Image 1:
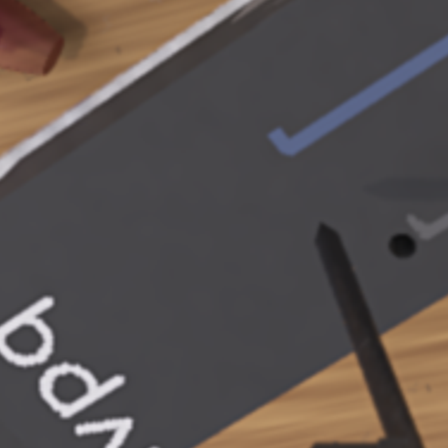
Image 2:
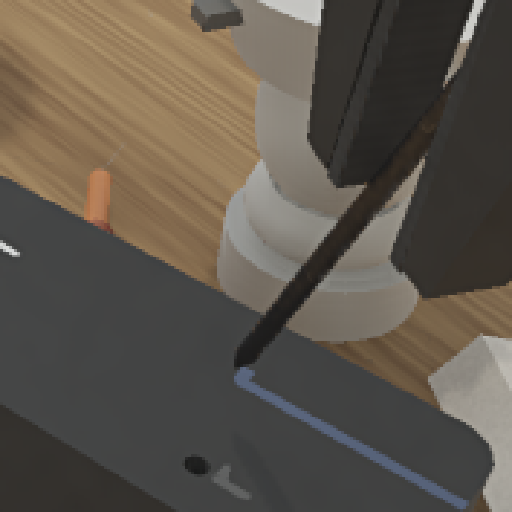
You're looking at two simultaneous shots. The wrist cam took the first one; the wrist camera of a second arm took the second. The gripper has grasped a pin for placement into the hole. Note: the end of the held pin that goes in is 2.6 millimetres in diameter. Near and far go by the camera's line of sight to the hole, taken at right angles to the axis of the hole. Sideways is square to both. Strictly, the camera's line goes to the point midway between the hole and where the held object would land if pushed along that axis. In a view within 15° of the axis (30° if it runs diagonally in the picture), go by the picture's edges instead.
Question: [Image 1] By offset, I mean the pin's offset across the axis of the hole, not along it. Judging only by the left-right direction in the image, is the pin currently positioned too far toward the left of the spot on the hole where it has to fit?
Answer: Yes

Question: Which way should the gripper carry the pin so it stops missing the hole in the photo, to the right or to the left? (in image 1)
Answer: It should carry it to the right.

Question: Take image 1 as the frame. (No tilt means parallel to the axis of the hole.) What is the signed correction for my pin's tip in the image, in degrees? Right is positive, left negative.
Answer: 19°

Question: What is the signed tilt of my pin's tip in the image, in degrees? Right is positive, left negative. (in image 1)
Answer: -19°

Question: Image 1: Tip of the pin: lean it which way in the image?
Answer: Right

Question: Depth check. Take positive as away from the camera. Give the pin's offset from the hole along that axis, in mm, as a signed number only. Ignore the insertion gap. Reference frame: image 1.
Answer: -3.3

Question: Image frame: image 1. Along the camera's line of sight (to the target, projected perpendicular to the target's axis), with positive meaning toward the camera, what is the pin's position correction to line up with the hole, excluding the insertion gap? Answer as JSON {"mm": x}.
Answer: {"mm": -3.3}
